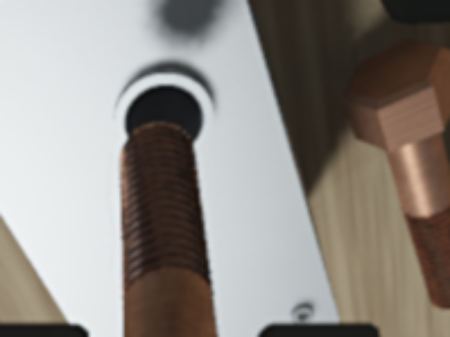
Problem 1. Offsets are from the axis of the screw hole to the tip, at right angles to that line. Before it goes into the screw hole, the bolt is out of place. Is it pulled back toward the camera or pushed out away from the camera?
Pulled back

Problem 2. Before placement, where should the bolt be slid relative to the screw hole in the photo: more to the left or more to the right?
It should be slid more to the right.

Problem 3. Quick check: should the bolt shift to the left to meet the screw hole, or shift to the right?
It should shift to the right.

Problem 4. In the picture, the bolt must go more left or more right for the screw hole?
More right
